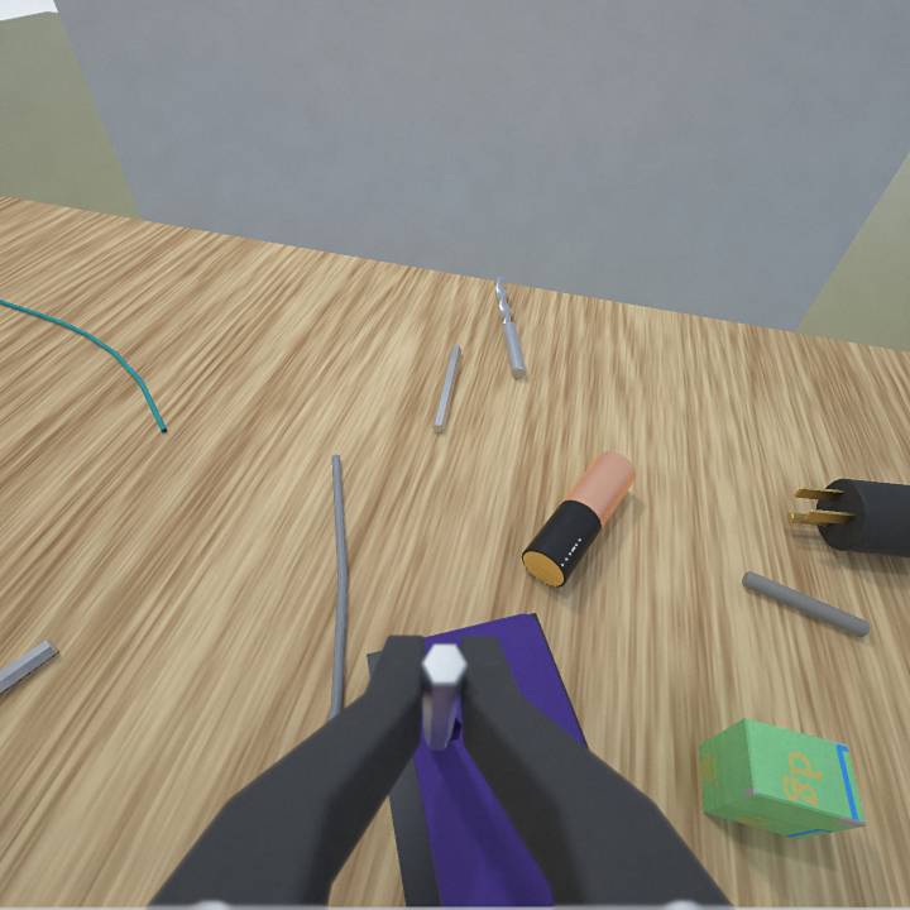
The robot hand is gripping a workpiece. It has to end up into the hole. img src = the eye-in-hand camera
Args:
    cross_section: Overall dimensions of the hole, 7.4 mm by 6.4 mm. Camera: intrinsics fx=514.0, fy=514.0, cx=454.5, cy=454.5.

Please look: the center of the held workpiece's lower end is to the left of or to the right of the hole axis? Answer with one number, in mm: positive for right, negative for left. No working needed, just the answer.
-3.2
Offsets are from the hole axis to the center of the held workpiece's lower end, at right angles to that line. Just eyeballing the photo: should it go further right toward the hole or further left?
It should go further right.
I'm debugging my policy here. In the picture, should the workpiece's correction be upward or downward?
Upward
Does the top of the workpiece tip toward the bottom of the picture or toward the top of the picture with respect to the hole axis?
Down
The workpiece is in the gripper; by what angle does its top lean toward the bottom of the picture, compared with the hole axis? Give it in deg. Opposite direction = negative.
5
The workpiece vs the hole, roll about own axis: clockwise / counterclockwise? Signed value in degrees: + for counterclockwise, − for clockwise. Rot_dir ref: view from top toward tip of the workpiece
-15
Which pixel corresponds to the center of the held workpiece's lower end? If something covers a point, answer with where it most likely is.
[437, 736]
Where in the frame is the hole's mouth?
[448, 728]
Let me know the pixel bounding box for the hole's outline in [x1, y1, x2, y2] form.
[436, 714, 461, 742]
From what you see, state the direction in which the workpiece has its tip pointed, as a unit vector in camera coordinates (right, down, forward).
[-0.04, 0.60, 0.80]
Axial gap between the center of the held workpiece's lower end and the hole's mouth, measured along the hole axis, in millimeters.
Unclear from nearly end-on: about 0 to 17 mm. A side view would settle it.
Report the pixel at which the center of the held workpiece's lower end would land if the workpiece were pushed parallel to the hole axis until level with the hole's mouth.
[437, 740]
